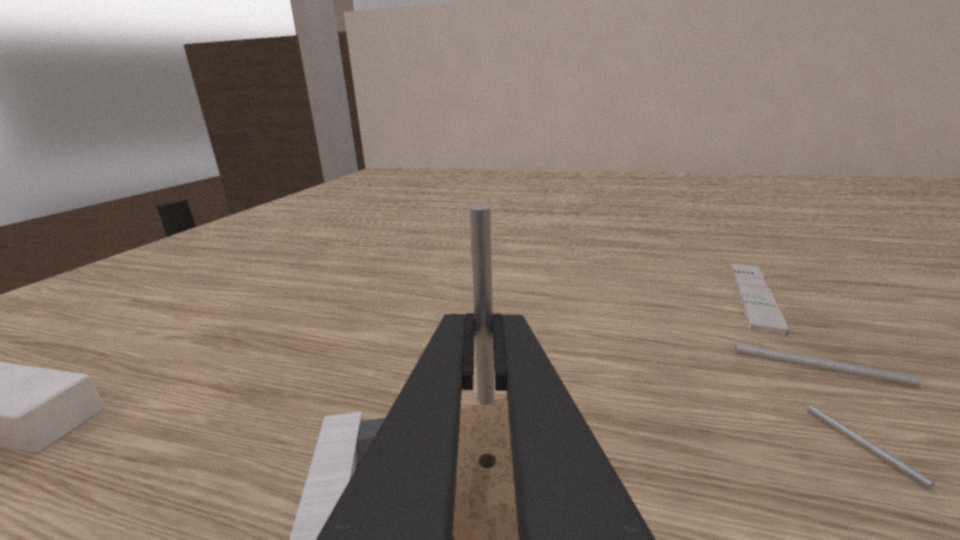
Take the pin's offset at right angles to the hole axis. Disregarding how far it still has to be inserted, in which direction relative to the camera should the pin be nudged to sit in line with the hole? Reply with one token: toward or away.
toward
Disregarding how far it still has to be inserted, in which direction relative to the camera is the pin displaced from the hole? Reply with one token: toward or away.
away
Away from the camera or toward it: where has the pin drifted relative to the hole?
Away from it
